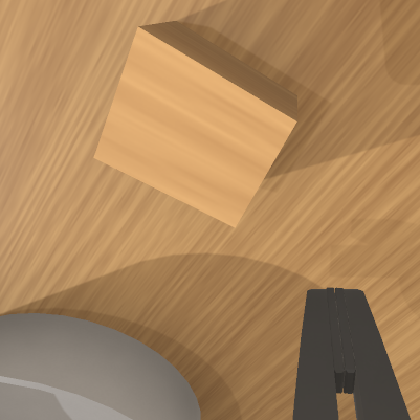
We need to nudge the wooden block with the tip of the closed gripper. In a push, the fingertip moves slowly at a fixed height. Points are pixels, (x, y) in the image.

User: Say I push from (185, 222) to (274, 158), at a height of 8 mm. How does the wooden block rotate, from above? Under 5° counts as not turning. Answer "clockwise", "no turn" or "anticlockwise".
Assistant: anticlockwise
